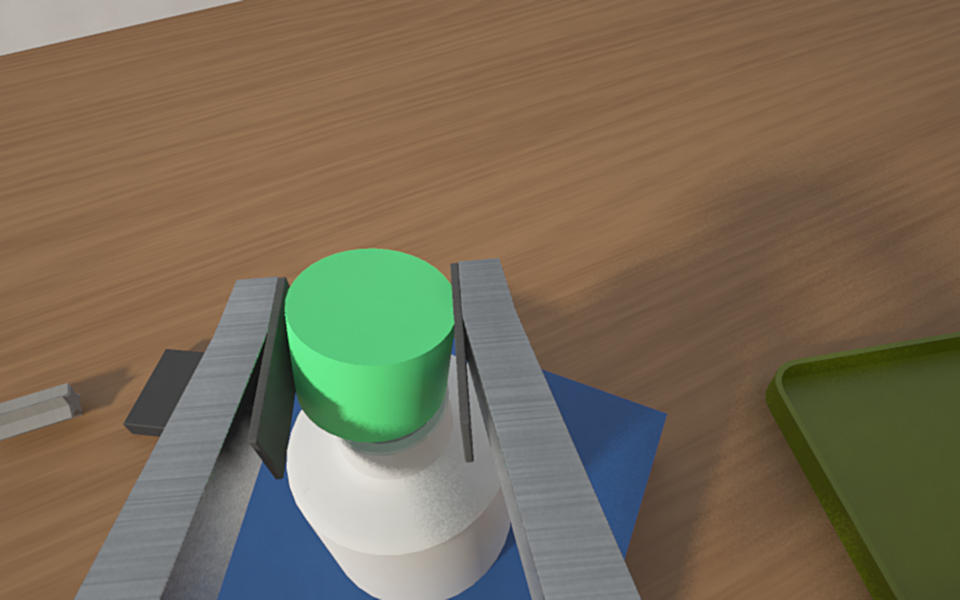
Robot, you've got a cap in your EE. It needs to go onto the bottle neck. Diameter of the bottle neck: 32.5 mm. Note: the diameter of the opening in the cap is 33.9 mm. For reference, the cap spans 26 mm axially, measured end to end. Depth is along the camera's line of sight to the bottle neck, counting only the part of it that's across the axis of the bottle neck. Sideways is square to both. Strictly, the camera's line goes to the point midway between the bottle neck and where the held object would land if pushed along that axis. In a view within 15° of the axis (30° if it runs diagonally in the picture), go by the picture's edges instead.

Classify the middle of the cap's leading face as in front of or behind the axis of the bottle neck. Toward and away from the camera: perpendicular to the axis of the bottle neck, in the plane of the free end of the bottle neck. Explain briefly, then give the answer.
Bottom at [372, 379], bottle neck at [387, 396]
Gap along the axis ≈ 11.6 mm
Pushed straight on, it lands at [380, 403]
Its miss has a component of 4.0 px toward the viewer
Scale that way ≈ 3.27 px/mm
Offset = 4.0 / 3.27 = 1.2 mm
So: in front
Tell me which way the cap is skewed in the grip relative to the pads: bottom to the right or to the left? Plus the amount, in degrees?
left, 10°
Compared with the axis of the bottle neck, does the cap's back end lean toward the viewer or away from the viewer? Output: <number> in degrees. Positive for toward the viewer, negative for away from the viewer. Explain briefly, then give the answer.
Bottom at [372, 379]
20 mm back along its center line: [373, 321]
If it were straight, that would be at [356, 330]
The difference has a component of 4.2 px away from the viewer
At about 3.5 px/mm, that's 4.2 / 3.5 = 1.2 mm
Its back end leans asin(1.2 / 20) = 3° that way, so its bottom points toward the viewer
So: -3
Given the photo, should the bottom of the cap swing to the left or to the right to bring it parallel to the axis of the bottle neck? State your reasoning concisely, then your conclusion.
Bottom at [372, 379]
20 mm back along its center line: [373, 321]
If it were straight, that would be at [356, 330]
The difference has a component of 18.3 px to the right
At about 4.61 px/mm, that's 18.3 / 4.61 = 4.0 mm
Its back end leans asin(4.0 / 20) = 12° that way, so its bottom points to the left
So: right
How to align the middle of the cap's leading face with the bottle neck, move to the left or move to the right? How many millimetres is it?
right, 2.1 mm
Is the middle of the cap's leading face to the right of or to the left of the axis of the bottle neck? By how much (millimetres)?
left, 2.1 mm
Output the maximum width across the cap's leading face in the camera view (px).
151 px
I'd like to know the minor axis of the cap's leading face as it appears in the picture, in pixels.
116 px
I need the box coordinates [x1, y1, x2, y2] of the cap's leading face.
[295, 326, 446, 442]
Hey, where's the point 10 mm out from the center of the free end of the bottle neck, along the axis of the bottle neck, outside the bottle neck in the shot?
[380, 376]
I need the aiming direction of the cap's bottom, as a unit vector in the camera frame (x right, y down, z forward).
[-0.12, 0.73, 0.67]
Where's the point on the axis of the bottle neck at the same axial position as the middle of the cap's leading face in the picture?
[379, 372]
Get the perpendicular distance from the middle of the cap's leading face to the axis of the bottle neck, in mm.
2.4 mm
